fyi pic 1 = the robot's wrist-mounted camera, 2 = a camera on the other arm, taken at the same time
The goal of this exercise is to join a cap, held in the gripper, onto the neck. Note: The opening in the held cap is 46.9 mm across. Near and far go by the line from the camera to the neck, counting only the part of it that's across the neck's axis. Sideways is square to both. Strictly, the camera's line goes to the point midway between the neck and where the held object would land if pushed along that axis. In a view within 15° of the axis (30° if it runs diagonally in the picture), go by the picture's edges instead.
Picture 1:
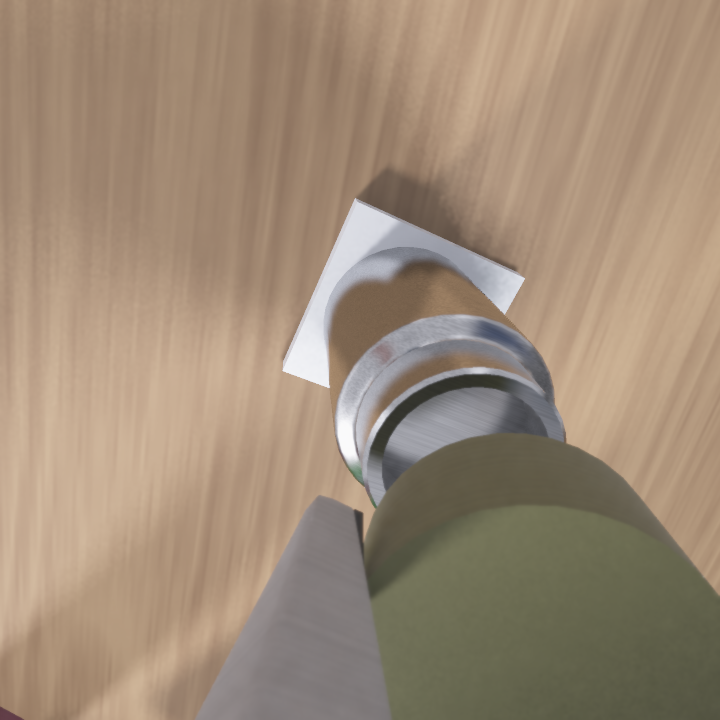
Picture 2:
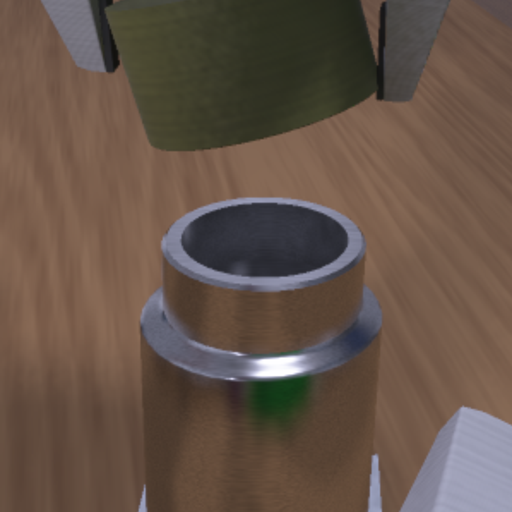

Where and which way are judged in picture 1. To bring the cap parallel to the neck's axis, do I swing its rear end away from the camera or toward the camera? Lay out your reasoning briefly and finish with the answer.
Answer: If it were straight, the cap would be seen about 47° from end-on
It's seen about 30° from end-on
Its rear end leans 47 - 30 = 17° toward the camera, so its leading end points away from the camera
So: Away

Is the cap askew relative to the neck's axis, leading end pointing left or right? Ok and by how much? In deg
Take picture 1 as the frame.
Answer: Right, 6 degrees

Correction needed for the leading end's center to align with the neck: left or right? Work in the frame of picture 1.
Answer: Right

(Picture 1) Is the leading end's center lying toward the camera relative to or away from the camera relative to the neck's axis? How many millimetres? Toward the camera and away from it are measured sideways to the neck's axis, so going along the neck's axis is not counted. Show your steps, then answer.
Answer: Picture 1: leading end at (508, 573), neck at (466, 464)
Picture 2: leading end at (267, 109), neck at (266, 237)
Let g be the gap along the axis, d the offset away from picture 1's camera, and s the offset to the right in picture 1
s ≈ -1.4 mm
In picture 1 it looks 19.8 mm out along the axis: 0.6 g + 0.8 d + 0.01 s = 19.8
In picture 2 it looks 27.9 mm out along the axis: 0.89 g - 0.32 d + 0.33 s = 27.9
Solving: g = 32.1 mm, d = 0.7 mm
So: Away, 0.7 mm

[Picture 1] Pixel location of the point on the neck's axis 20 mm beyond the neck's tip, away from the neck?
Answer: (493, 522)

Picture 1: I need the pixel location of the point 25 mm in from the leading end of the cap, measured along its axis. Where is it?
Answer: (529, 673)

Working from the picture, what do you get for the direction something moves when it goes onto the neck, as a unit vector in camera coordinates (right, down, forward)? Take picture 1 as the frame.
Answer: [-0.09, -0.40, 0.91]

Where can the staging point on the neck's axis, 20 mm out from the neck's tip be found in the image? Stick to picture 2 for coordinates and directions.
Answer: (268, 158)

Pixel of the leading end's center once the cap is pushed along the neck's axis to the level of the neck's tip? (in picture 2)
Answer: (264, 240)

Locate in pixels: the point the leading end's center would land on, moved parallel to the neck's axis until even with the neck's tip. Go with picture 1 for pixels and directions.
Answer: (462, 469)

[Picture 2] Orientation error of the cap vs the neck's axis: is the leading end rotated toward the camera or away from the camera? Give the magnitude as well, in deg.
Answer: Toward, 7 degrees

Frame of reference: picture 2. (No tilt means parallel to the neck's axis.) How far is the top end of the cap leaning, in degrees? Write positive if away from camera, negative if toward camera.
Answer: +7°

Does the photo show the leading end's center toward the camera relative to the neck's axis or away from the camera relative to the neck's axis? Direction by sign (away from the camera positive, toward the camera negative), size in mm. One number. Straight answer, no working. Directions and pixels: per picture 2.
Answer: -1.5
